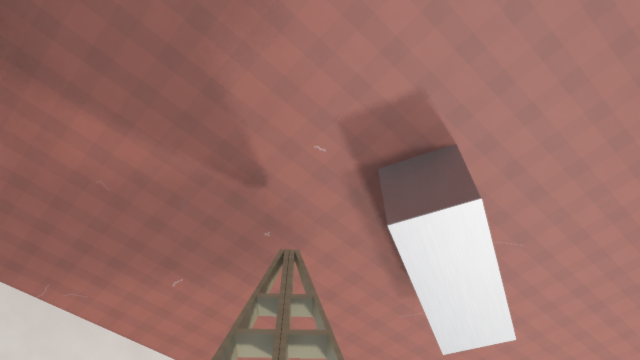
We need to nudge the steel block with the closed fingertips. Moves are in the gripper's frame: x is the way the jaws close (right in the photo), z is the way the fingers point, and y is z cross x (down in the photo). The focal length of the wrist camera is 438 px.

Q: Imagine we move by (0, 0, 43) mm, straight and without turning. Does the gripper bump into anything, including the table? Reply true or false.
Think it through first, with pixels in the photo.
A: Path of the gripper's tip: (289, 254) to (295, 183)
Height above the table: 24 mm to -19 mm
After 25 mm, a finger hits the table at (293, 205).
Answer: true

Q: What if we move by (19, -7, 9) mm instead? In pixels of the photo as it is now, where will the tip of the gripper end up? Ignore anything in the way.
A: (341, 224)

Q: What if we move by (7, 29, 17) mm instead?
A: (310, 272)

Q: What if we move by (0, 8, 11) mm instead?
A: (292, 248)
